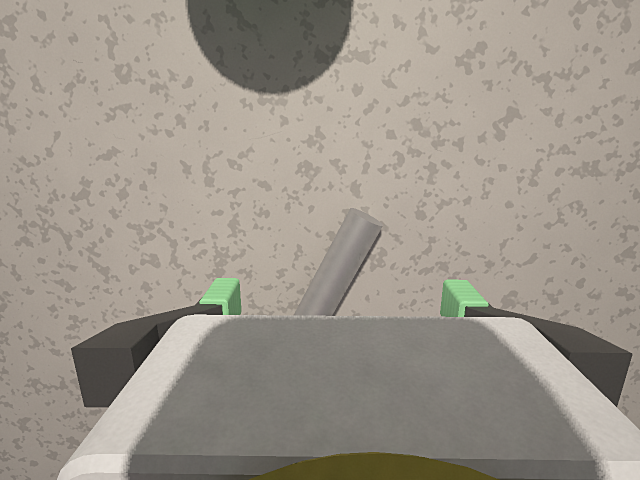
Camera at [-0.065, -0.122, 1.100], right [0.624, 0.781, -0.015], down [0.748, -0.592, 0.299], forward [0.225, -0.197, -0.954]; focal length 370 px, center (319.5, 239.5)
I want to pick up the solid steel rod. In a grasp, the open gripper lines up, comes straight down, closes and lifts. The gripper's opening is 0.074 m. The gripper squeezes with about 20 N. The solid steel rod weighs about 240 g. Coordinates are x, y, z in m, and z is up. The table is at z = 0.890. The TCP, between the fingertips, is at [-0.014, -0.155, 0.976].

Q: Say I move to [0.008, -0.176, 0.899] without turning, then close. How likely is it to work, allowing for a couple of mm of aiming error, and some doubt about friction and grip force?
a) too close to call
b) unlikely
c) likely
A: a

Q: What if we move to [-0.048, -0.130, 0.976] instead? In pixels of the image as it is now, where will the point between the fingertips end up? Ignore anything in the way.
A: [338, 182]

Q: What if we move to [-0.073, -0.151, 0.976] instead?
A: [241, 162]

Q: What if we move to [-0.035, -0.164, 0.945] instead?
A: [294, 242]

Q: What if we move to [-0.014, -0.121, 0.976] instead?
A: [418, 241]
